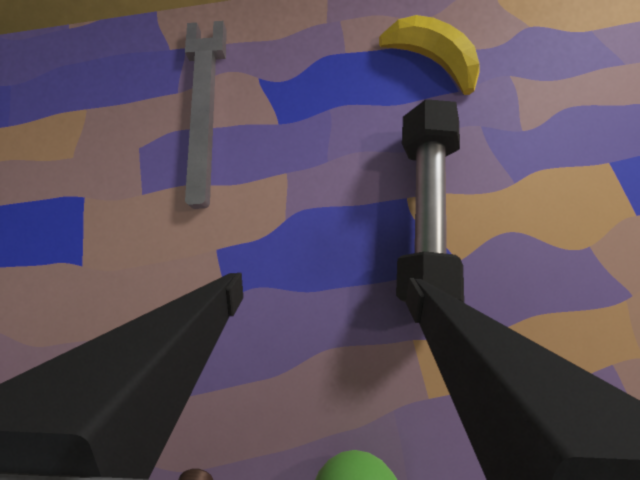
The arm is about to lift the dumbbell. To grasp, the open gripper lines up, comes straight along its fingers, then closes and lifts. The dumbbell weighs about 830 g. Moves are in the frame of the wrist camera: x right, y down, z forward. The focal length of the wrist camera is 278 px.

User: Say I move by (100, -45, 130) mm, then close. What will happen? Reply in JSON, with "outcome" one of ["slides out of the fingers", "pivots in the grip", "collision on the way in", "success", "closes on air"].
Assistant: {"outcome": "success"}
